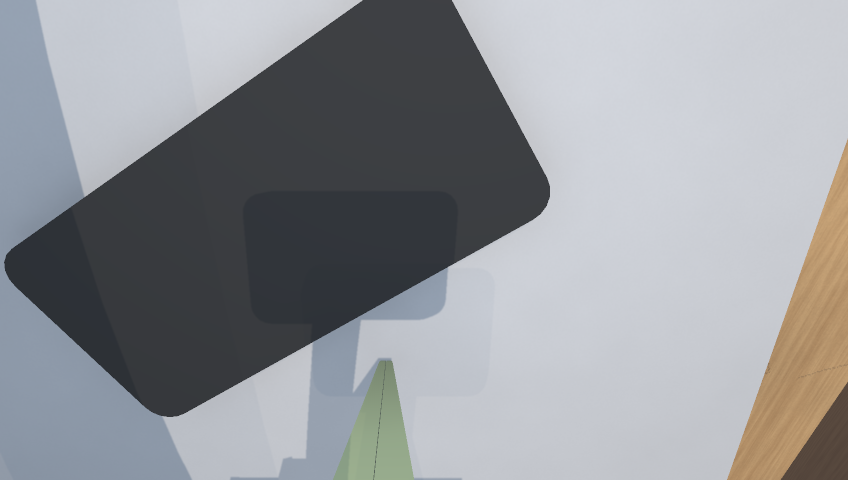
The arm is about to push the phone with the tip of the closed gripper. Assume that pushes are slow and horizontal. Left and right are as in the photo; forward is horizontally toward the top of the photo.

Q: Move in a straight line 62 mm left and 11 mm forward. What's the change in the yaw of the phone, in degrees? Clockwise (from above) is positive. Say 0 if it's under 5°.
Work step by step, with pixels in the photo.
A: The push goes from (386, 368) to (202, 343).
In the photo, it goes mostly left.
The center of mass is at (274, 228).
The push's line passes below the center of mass.
Pushing left, below the center of mass, turns it clockwise.
Answer: 14
